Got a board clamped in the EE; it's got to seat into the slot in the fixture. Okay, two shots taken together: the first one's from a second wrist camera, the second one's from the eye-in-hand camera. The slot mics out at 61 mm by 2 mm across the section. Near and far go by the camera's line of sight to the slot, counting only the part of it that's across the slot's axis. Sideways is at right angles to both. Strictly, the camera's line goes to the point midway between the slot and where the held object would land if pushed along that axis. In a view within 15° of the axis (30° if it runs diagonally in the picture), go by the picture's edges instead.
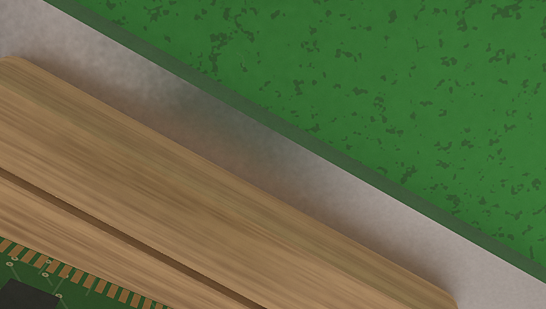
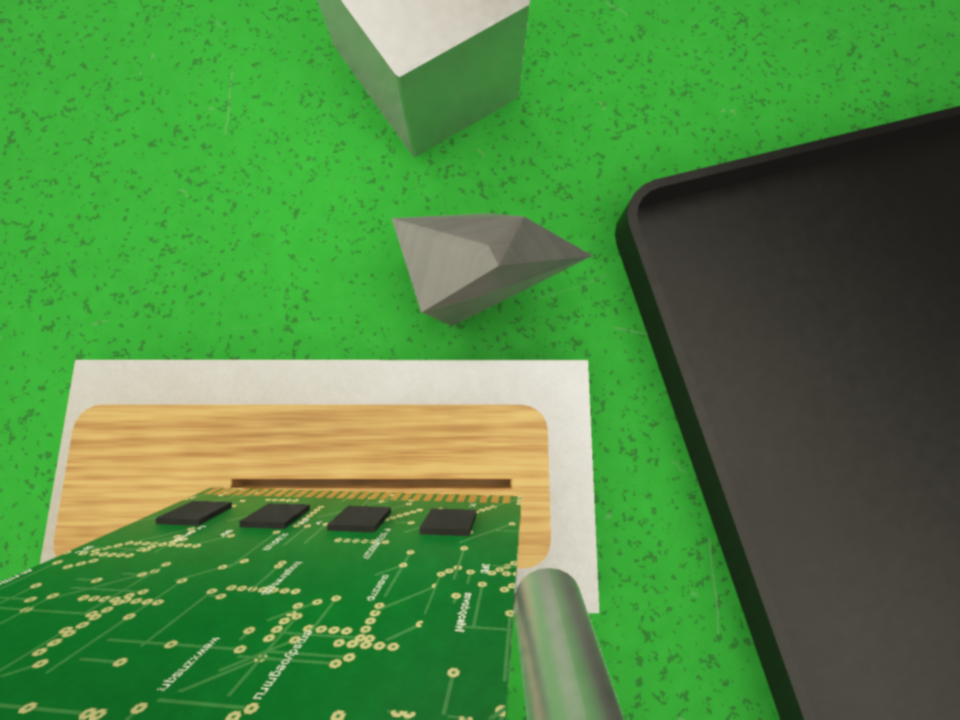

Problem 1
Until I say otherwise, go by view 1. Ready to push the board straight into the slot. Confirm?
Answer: Not yet. Swing the board's rear end 5° left and 14° farther from the camera, pivoting on its leading end. Shift the board 1.1 mm right and 0.9 mm farther from the camera. Then guide it straight in.
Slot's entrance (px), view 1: (126, 239)
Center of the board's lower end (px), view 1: (89, 277)
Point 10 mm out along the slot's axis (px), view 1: (101, 272)
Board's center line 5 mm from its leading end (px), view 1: (80, 294)
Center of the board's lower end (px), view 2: (359, 495)
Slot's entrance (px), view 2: (371, 483)
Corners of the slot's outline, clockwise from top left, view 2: (234, 479), (508, 479), (508, 488), (233, 488)
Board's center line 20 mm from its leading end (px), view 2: (306, 542)
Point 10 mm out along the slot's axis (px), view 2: (359, 487)
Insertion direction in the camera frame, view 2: [-0.01, 0.19, 0.98]
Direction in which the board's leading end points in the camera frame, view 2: [0.12, -0.05, 0.99]
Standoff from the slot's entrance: 13.2 mm
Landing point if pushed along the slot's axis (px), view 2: (375, 489)
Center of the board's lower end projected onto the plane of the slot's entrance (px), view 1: (124, 233)
